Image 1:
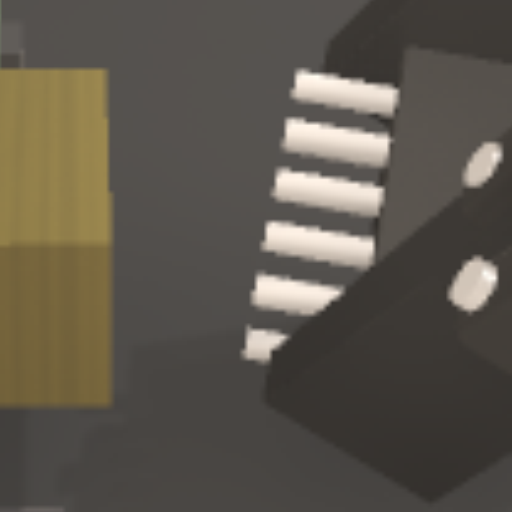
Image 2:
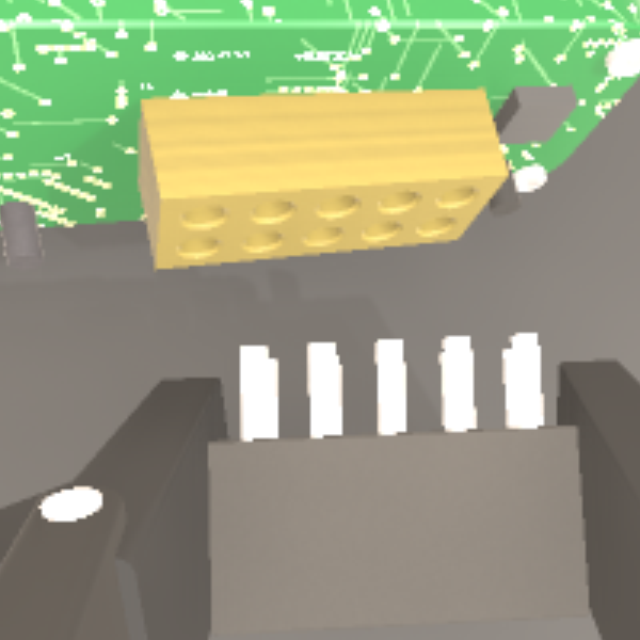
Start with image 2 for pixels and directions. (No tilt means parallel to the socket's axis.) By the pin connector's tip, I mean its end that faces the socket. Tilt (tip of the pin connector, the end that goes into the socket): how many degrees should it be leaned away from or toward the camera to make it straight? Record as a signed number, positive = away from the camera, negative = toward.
4°

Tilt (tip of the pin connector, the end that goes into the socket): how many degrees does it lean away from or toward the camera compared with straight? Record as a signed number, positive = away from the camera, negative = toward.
-4°

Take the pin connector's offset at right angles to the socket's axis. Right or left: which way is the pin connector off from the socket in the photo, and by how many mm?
Right, 3.3 mm

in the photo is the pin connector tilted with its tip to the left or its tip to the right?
right

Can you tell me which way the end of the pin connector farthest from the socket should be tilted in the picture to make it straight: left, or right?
Right

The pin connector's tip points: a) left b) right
b
